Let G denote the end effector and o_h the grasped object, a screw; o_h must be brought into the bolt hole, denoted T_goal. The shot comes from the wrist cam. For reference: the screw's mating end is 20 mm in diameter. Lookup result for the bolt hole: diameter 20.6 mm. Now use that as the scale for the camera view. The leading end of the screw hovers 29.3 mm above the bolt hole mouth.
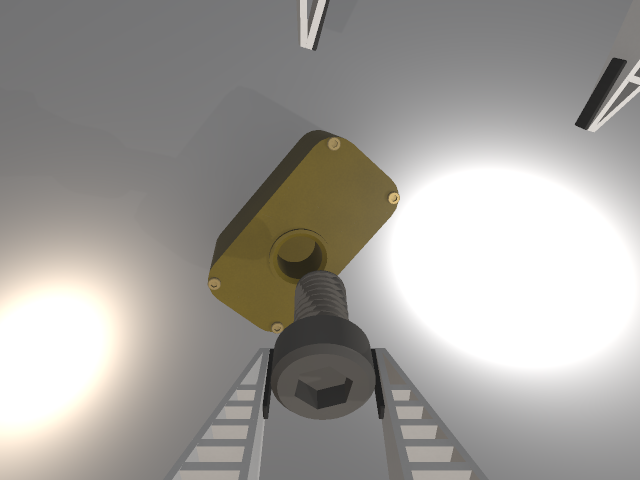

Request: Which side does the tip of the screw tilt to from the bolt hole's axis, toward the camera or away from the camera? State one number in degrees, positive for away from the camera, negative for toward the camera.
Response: -8.5
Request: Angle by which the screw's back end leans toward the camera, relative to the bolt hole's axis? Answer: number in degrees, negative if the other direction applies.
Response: -8.5
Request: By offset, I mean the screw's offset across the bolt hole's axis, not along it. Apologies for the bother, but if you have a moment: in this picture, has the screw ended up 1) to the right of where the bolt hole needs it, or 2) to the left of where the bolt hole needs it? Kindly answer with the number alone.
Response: 1
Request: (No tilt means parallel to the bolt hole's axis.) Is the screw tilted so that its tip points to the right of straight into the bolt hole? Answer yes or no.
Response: yes
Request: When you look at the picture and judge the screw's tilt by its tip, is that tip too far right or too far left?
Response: The tip is too far right.
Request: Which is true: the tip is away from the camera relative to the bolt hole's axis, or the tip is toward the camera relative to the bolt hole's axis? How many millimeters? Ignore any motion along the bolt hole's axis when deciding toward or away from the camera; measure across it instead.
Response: Away, 3.5 mm
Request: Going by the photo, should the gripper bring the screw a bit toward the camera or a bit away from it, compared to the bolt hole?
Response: A bit toward the camera, 3.5 mm.
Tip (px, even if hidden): (320, 290)
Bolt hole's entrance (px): (300, 259)
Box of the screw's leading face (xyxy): [297, 270, 343, 308]
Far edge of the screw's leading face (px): (327, 307)
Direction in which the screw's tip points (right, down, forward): [-0.01, -0.48, 0.88]
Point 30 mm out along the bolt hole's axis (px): (309, 286)
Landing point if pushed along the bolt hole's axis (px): (310, 263)
